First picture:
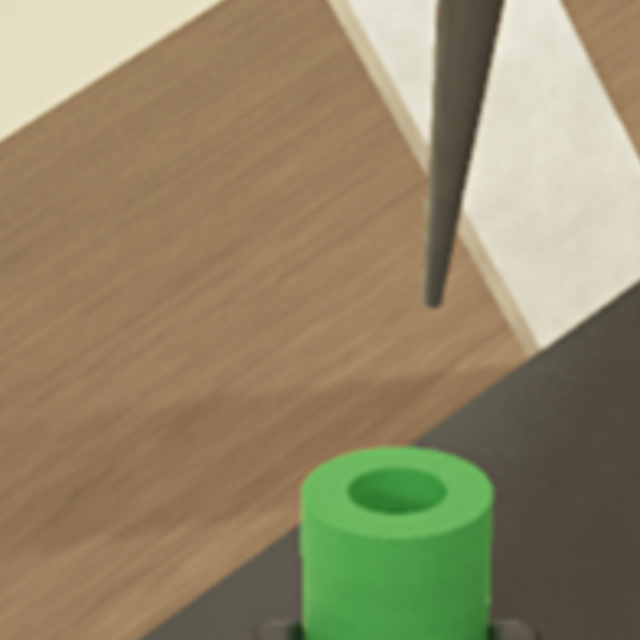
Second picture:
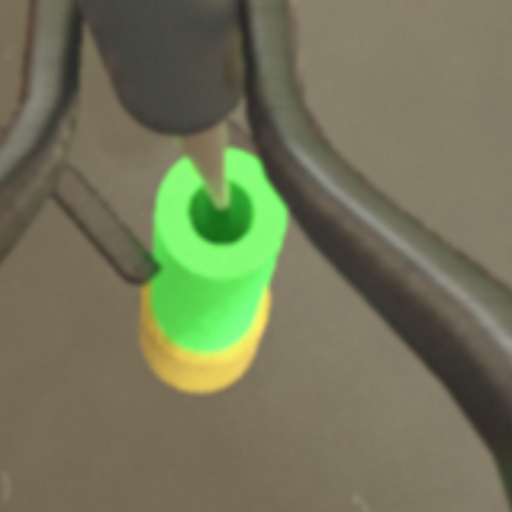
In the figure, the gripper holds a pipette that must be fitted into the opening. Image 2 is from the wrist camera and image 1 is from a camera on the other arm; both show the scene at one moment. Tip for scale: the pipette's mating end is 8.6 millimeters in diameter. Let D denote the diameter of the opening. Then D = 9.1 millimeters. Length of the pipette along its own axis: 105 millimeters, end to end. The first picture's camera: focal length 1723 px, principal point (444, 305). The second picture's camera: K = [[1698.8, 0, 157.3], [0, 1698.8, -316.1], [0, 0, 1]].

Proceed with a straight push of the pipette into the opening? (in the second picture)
Not yet. Tilt the pipette's back end 8° right, pivoting on its leading end. Move the pipette 3.5 mm farther from the camera. Then slide it straight in.
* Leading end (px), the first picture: (432, 303)
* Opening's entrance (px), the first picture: (396, 490)
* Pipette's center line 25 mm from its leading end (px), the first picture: (466, 30)
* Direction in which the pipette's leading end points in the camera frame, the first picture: [-0.12, 0.88, 0.45]
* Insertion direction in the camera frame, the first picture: [-0.01, 0.93, 0.37]
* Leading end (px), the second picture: (221, 201)
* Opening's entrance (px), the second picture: (221, 212)
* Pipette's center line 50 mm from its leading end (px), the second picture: (179, 61)
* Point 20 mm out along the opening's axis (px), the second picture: (229, 167)
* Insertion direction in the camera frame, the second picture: [-0.02, 0.54, 0.84]
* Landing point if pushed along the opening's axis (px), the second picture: (214, 238)
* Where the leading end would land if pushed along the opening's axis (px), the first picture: (430, 481)

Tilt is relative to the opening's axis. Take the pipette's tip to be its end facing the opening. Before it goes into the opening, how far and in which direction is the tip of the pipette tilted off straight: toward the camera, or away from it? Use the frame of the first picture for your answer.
5° away from the camera

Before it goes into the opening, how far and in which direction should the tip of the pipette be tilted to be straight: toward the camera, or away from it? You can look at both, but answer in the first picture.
5° toward the camera

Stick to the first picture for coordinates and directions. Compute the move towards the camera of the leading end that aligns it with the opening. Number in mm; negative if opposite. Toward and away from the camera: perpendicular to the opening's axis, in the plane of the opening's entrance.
1.9

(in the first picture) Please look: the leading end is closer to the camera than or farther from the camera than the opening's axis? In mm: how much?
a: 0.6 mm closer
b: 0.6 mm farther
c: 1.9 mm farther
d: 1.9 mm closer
c
